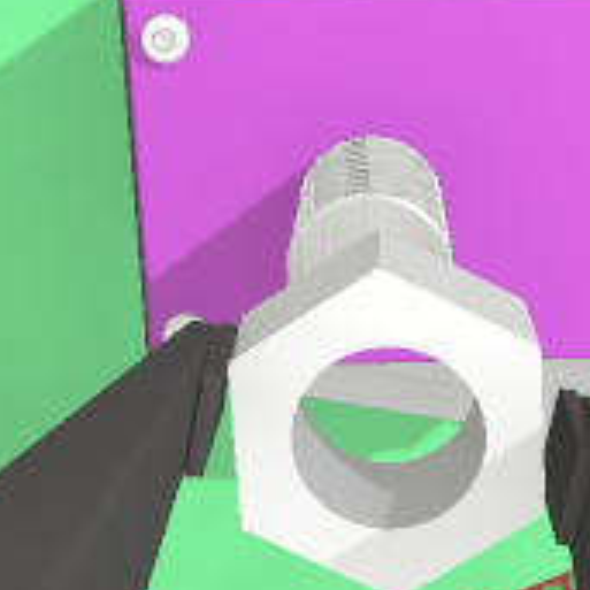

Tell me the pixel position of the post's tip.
(371, 274)
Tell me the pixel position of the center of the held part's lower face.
(388, 382)
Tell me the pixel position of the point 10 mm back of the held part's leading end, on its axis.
(388, 414)
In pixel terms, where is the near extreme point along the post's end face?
(370, 198)
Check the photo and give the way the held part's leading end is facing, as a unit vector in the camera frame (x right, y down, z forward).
[0.01, -0.24, 0.97]
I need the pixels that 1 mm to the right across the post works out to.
8.7
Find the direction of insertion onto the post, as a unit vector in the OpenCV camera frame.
[0.01, -0.28, 0.96]
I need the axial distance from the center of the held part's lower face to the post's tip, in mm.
2.4
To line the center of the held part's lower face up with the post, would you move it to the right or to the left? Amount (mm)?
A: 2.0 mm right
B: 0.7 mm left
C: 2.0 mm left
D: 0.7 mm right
C
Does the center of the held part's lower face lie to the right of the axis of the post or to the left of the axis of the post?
right
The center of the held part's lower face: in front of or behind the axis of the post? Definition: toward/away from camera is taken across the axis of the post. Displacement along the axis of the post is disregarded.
behind
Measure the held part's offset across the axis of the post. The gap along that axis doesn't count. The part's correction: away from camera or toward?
Toward the camera.
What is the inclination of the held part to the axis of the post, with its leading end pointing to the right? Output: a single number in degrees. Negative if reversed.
0.2
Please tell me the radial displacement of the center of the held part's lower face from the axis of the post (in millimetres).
12.6
